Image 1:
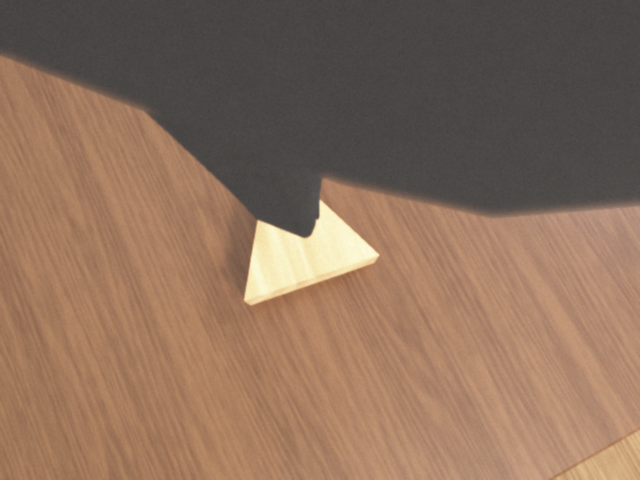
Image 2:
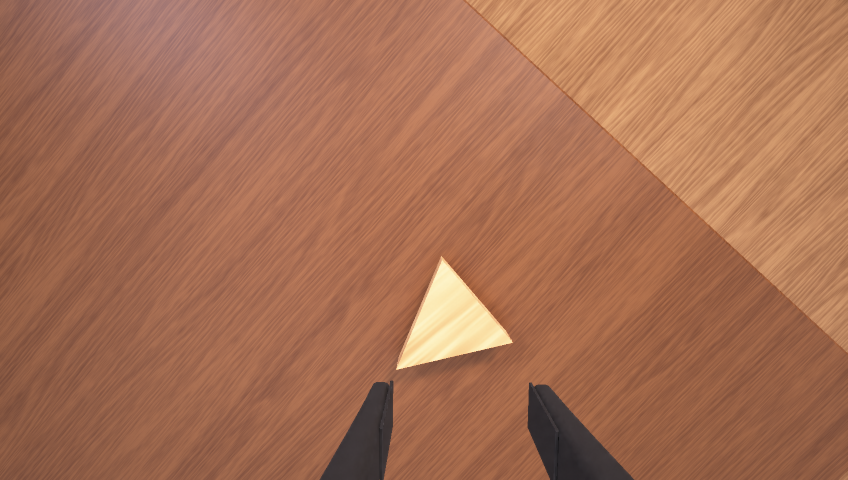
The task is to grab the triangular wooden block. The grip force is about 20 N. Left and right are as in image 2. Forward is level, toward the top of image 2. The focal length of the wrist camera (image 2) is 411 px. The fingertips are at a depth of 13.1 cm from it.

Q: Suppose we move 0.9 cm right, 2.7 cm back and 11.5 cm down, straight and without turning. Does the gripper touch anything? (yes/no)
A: no
